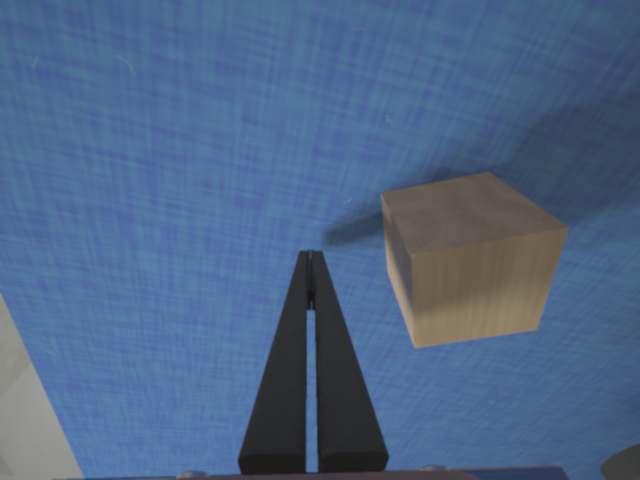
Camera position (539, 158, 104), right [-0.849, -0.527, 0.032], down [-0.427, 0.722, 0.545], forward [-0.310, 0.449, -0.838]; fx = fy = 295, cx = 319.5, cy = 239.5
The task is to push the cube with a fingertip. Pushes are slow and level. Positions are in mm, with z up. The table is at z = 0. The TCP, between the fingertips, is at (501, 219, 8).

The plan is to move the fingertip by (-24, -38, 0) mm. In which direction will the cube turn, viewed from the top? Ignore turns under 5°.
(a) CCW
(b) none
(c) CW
c
